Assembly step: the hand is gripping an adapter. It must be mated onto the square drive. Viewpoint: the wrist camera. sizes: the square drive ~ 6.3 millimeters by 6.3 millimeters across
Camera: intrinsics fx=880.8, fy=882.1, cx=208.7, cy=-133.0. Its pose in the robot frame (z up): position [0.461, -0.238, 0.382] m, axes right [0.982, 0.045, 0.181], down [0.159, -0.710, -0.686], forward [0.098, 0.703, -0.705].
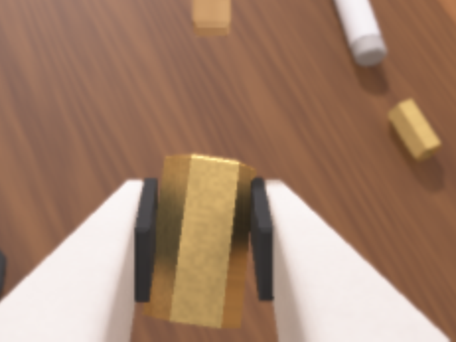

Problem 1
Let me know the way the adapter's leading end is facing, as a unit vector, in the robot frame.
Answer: [0.02, 0.94, 0.35]
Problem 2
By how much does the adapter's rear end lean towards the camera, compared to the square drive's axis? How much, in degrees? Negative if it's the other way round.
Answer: -4
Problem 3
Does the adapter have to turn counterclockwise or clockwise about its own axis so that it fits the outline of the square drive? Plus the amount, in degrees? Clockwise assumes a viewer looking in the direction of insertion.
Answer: Clockwise, 24 deg
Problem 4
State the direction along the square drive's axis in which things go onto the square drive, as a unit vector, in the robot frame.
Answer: [-0.10, 0.96, 0.26]
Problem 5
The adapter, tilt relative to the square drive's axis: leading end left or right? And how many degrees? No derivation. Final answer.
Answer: Right, 8 deg
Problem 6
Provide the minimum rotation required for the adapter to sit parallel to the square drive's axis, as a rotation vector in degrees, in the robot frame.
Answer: [-6, -2, 6]
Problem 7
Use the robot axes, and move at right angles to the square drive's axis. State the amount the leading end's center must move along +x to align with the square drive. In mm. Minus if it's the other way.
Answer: 0
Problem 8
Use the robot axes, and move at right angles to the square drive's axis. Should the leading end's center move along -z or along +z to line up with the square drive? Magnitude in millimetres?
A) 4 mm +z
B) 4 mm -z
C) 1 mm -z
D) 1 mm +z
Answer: A
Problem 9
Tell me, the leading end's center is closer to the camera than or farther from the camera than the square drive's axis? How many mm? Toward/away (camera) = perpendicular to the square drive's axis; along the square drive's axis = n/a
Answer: Farther, 4 mm
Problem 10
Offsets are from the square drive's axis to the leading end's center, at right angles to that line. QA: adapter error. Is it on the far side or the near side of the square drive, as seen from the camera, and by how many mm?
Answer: Far side, 4 mm
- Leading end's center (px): (211, 162)
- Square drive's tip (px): (211, 31)
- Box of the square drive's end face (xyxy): [196, 26, 227, 36]
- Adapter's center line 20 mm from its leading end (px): (194, 299)
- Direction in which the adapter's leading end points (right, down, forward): [0.13, -0.90, 0.41]
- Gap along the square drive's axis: 20 mm
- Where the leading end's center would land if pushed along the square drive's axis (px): (210, 38)
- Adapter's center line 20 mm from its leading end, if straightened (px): (211, 301)
